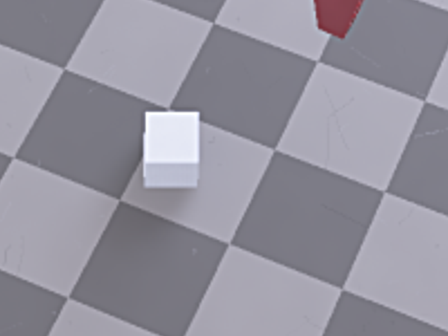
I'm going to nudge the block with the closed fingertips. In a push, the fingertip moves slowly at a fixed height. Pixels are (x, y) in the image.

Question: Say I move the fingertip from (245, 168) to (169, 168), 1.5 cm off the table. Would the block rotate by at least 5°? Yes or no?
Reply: Yes
